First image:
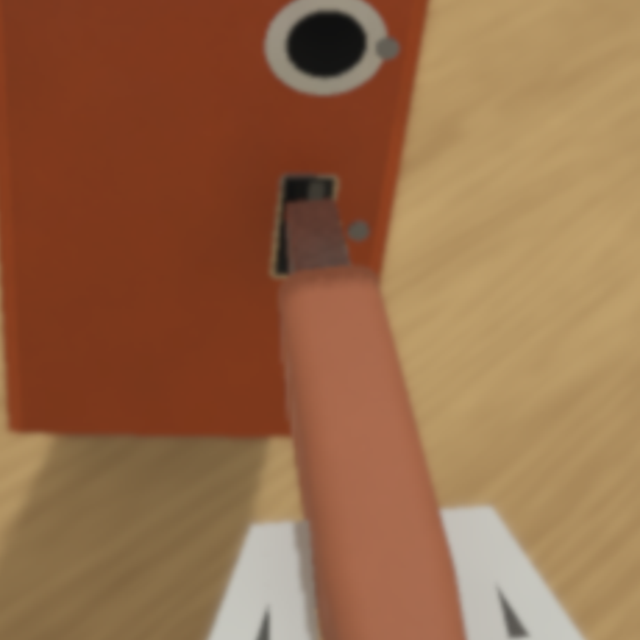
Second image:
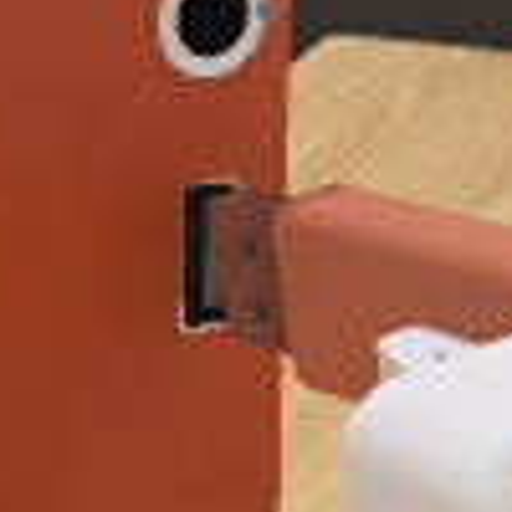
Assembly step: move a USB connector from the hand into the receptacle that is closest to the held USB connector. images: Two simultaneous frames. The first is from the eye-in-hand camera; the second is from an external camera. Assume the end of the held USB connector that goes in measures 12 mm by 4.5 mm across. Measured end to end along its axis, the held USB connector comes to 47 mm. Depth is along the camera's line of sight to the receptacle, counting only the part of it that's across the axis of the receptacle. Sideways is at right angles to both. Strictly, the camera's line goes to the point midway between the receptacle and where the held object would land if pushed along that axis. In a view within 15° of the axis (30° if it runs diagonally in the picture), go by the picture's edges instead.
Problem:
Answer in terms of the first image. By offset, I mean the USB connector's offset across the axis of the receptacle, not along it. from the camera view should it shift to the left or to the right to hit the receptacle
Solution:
to the left
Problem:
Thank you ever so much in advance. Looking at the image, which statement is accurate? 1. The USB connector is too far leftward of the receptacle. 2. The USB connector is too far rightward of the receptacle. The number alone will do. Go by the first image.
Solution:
2
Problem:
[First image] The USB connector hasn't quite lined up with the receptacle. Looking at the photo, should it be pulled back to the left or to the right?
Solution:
It should be pulled back to the left.
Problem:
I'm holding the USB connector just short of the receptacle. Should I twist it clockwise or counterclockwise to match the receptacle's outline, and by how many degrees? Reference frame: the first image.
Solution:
Clockwise, 8 degrees.
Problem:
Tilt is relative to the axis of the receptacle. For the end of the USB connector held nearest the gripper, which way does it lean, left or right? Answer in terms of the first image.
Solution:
right
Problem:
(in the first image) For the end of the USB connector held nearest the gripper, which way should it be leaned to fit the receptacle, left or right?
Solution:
left
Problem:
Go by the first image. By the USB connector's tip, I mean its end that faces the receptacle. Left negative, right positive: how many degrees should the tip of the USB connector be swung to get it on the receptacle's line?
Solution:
3°
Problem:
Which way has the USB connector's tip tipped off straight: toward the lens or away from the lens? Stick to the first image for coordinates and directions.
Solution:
Away from the lens, by 5°.
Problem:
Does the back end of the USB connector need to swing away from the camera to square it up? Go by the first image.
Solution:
Yes
